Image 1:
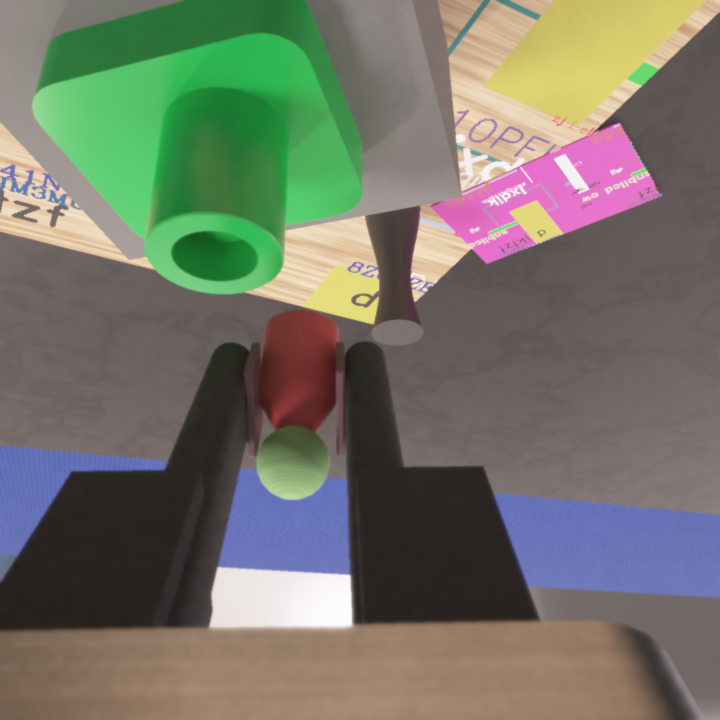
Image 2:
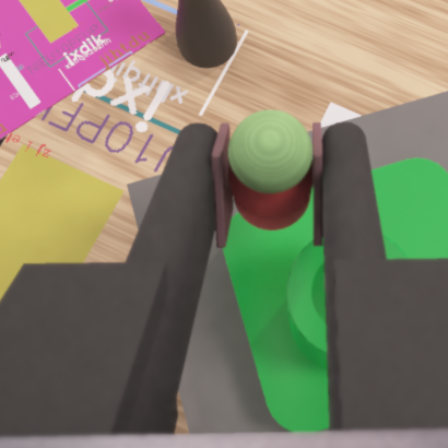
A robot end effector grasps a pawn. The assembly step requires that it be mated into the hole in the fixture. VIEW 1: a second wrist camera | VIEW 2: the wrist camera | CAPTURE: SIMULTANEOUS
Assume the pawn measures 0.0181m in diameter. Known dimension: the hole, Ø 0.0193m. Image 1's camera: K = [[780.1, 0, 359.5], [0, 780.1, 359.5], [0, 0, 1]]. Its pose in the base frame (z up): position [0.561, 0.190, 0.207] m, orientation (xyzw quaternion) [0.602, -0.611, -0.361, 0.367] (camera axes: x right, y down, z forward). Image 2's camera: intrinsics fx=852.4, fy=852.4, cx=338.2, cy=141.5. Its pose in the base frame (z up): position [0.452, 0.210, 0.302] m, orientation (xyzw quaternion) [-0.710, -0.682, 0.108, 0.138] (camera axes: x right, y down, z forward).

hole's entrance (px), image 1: (215, 257)
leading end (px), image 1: (301, 329)
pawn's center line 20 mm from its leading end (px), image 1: (297, 401)
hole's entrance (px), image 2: (352, 291)
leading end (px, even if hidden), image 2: (272, 192)
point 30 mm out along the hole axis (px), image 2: (360, 264)
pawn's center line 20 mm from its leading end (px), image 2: (271, 171)
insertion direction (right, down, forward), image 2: [-0.03, 0.34, 0.94]
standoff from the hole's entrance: 5.8 mm
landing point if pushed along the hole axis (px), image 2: (273, 199)
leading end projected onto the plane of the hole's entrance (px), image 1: (302, 310)
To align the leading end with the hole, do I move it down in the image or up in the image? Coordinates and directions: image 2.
down
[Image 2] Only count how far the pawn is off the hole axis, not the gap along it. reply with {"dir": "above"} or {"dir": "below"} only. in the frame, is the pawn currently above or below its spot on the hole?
{"dir": "above"}
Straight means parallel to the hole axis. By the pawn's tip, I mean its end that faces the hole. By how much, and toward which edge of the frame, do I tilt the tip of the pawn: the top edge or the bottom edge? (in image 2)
4° toward the bottom edge
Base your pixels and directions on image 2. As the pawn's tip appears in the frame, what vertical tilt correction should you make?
Tip tilted down
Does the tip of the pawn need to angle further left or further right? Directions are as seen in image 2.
Further right
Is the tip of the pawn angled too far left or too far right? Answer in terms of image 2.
Too far left
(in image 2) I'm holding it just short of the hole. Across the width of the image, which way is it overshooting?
To the left.
